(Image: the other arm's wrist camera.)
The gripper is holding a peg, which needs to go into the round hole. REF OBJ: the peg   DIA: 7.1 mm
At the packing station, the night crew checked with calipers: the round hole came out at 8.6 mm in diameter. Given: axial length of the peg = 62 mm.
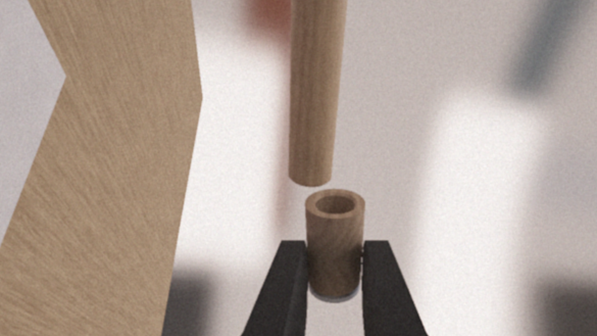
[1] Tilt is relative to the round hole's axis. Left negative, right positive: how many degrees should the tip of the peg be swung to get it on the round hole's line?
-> 5°
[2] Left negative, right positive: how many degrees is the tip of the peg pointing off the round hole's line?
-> -5°
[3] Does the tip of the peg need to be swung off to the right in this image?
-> Yes.
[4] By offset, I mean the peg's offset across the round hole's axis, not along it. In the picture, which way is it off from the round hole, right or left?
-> left
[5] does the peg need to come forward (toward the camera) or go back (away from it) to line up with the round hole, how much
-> back, 15.0 mm
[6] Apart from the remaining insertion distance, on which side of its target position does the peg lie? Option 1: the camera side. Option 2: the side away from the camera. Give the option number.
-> 1
